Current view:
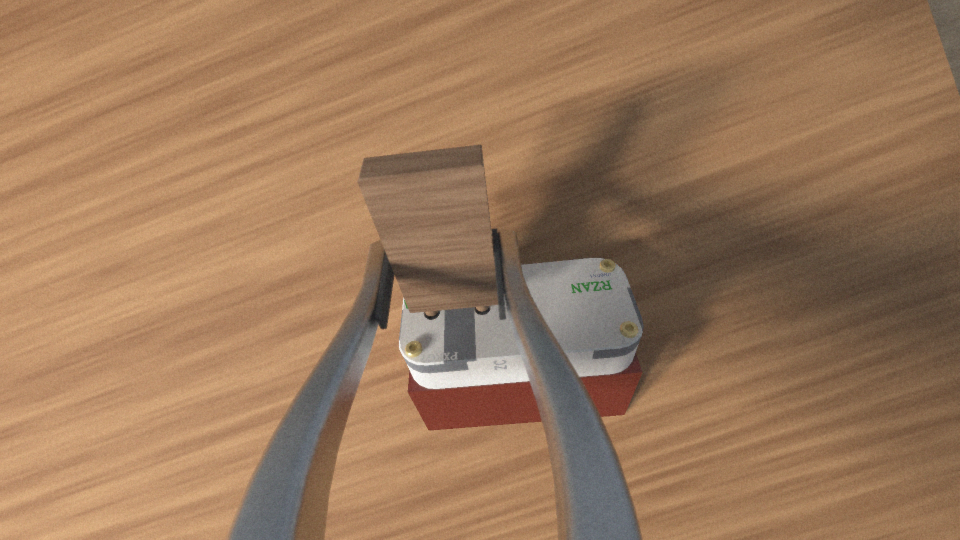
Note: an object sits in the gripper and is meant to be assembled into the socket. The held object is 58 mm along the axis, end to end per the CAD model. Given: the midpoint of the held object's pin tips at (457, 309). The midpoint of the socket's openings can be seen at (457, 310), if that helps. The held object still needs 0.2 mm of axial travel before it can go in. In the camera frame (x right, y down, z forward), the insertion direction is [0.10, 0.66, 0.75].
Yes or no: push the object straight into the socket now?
Yes. It's lined up and straight, so slide it straight in.

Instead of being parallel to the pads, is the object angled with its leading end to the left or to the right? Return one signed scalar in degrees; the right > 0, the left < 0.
1

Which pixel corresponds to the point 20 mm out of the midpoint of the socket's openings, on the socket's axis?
(447, 271)

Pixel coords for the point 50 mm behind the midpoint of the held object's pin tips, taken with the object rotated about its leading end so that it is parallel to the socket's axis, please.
(427, 189)

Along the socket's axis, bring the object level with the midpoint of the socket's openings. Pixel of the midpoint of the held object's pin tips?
(457, 309)

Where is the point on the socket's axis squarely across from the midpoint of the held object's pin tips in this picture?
(457, 310)

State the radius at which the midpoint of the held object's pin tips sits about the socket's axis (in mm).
0.3 mm
